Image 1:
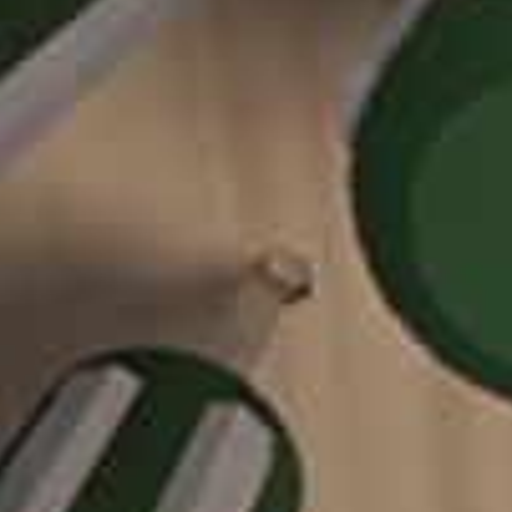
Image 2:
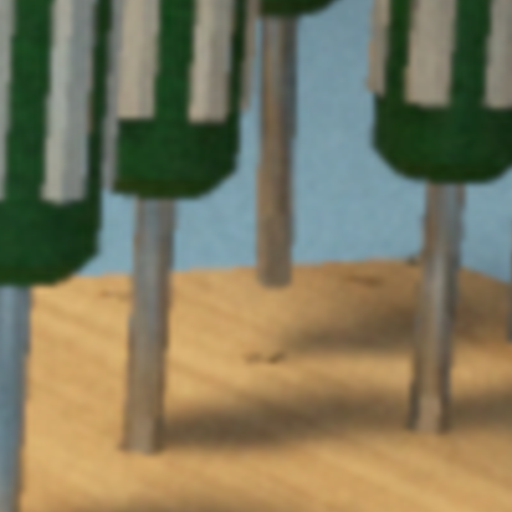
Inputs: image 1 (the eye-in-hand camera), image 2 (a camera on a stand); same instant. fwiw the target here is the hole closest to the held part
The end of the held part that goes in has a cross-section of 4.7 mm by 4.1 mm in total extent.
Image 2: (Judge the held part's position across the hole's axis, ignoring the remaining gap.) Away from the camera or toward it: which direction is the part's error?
Toward the camera.

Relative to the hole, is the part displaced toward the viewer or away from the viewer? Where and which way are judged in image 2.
Toward the viewer

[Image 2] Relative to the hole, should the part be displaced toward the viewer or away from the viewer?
Away from the viewer

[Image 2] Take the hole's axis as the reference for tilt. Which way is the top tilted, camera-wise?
Toward the camera.

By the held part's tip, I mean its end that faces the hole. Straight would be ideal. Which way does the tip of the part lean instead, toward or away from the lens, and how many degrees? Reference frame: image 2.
Away from the lens, 6°

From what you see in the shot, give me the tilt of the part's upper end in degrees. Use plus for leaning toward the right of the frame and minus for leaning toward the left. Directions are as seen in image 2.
-3°

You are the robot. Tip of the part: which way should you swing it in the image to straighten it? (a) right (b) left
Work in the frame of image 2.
b

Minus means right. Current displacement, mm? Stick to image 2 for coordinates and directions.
-0.7 mm

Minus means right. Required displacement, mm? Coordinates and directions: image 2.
0.7 mm

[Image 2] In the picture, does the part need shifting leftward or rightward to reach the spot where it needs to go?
It needs shifting leftward.
